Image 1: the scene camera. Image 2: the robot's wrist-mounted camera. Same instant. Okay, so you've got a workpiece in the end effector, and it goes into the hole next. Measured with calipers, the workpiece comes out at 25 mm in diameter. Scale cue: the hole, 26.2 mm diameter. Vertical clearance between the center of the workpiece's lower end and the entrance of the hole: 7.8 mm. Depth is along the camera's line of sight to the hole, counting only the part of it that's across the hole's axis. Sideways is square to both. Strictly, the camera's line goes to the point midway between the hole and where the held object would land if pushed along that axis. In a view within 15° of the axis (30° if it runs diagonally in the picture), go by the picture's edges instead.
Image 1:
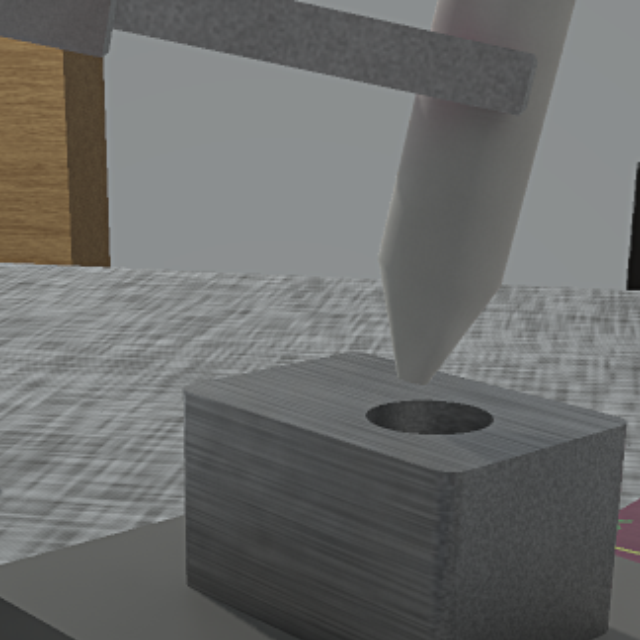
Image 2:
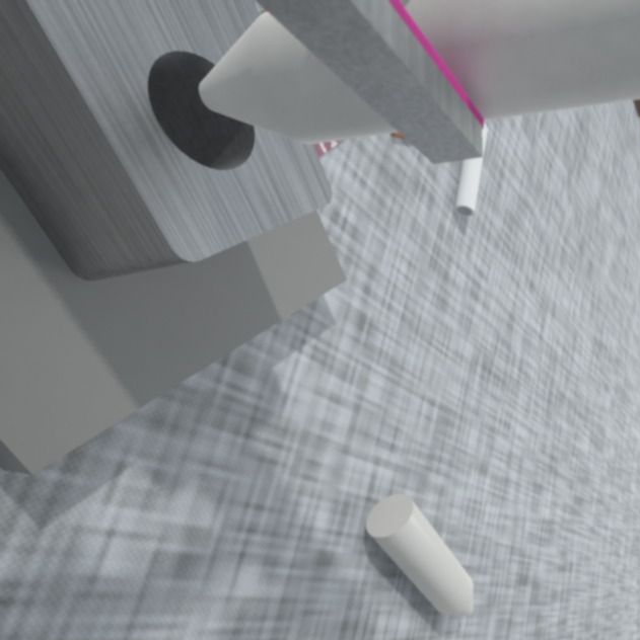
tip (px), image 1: [412, 380]
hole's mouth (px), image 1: [429, 416]
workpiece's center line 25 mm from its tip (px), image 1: [442, 258]
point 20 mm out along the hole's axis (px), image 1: [433, 320]
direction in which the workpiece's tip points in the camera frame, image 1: [-0.21, 0.92, 0.33]
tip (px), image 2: [210, 95]
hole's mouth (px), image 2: [206, 112]
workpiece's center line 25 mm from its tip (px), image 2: [303, 79]
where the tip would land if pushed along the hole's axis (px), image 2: [190, 104]
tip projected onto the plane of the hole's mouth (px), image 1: [411, 417]
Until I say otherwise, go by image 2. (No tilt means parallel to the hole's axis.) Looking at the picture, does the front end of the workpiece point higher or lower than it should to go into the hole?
higher
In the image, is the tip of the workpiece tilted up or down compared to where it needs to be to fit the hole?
up
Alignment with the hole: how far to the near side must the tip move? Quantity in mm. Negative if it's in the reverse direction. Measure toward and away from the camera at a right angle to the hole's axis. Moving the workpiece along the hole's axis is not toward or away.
-3
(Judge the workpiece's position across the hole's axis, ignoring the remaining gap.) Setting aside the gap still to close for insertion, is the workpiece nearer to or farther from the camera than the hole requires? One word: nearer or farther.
nearer
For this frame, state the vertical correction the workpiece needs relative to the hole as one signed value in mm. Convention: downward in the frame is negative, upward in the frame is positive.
-3 mm
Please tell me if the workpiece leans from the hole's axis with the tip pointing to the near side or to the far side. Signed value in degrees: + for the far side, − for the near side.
-8
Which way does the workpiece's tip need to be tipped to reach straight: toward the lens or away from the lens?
Away from the lens, by 8°.
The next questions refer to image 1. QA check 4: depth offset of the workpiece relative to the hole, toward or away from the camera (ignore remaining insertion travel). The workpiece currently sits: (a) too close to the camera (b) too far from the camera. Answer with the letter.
a
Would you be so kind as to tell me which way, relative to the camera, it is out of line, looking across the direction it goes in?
Toward the camera
